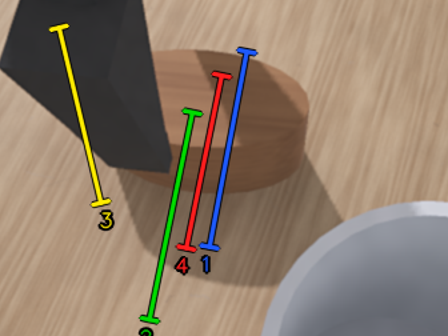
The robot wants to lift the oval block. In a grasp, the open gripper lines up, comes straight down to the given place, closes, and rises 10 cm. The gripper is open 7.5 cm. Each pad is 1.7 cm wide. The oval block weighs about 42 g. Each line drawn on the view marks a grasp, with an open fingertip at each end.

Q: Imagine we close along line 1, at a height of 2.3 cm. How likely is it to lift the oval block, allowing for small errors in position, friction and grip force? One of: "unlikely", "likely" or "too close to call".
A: likely
